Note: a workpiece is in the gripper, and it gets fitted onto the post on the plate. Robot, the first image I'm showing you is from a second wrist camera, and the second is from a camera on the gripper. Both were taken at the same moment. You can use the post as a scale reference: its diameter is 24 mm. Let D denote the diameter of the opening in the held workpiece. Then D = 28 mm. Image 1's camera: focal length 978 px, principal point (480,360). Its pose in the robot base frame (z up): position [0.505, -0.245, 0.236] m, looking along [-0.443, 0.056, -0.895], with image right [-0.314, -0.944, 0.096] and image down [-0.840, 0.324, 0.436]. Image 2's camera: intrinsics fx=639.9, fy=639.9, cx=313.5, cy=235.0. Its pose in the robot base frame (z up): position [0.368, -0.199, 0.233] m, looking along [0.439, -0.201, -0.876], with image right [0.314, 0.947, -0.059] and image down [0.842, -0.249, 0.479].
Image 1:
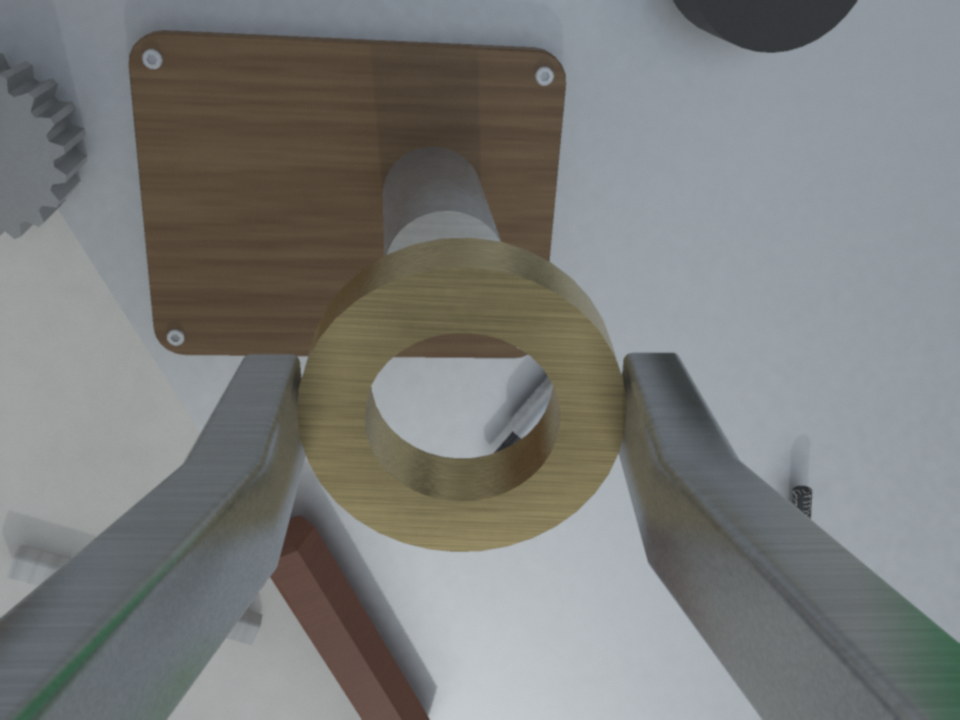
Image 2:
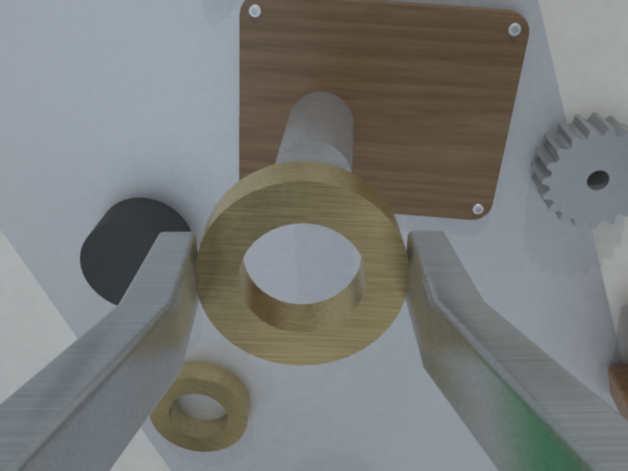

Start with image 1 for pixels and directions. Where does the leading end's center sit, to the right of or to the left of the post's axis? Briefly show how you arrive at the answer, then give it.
Leading end at (462,381), post at (446,270)
Gap along the axis ≈ 46.2 mm
Pushed straight on, it lands at (443,274)
Its miss has a component of 3.4 px to the left
Scale that way ≈ 5.11 px/mm
Offset = 3.4 / 5.11 = 0.7 mm
Answer: left
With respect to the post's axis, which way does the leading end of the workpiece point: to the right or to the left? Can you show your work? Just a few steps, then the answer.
Leading end at (462,381)
10 mm back along its center line: (462,414)
If it were straight, that would be at (467,413)
The difference has a component of 5.6 px to the left
At about 6.92 px/mm, that's 5.6 / 6.92 = 0.8 mm
Its rear end leans asin(0.8 / 10) = 5° that way, so its leading end points to the right
Answer: right
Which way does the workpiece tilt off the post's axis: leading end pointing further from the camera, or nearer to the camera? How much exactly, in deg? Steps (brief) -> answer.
Leading end at (462,381)
10 mm back along its center line: (462,414)
If it were straight, that would be at (467,413)
The difference has a component of 0.7 px further from the camera
At about 6.03 px/mm, that's 0.7 / 6.03 = 0.1 mm
Its rear end leans asin(0.1 / 10) = 1° that way, so its leading end points nearer to the camera
Answer: 1 deg nearer
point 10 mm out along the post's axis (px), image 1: (449,289)
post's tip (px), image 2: (312,178)
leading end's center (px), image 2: (302,254)
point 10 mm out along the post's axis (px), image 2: (310,193)
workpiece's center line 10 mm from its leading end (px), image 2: (302,276)
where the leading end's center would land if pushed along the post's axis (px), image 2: (314,176)
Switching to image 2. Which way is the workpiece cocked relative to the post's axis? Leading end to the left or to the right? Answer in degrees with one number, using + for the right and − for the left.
-4
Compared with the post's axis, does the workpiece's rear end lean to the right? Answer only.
yes
